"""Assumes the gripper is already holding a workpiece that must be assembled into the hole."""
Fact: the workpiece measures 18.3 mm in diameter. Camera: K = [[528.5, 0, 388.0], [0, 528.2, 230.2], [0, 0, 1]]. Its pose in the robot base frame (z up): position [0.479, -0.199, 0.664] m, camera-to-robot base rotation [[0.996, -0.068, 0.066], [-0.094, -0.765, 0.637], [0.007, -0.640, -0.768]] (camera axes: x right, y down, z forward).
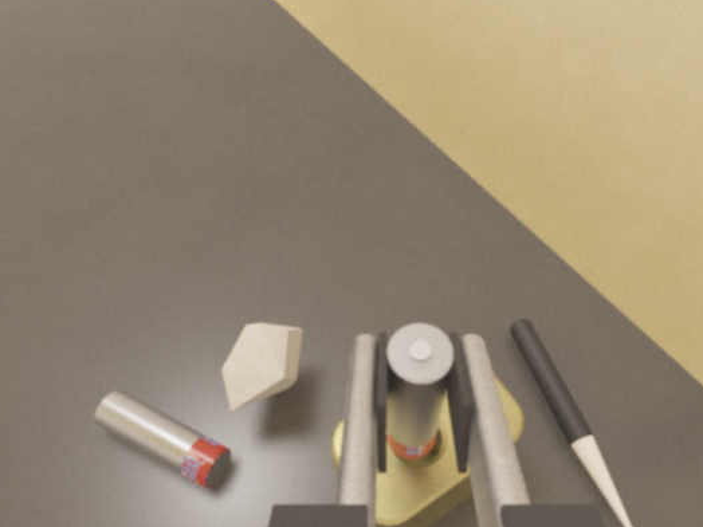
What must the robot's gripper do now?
Move the workpiece 2.9 mm to the right and 3.6 mm away from the viewer. Then push it straight in.
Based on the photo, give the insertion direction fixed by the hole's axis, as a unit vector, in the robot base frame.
[0.00, 0.00, -1.00]
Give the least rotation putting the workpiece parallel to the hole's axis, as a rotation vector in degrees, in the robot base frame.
[0, 0, 0]
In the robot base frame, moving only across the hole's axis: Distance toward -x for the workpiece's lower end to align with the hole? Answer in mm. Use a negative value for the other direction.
-3.7
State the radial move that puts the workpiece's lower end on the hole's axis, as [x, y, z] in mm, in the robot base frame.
[3.7, 2.7, 0.0]
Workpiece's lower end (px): (410, 433)
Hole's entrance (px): (418, 436)
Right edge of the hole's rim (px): (442, 440)
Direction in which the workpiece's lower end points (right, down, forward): [-0.01, 0.64, 0.77]
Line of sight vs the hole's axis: 18.8 degrees
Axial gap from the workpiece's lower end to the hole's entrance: 12.1 mm
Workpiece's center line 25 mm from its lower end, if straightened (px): (413, 407)
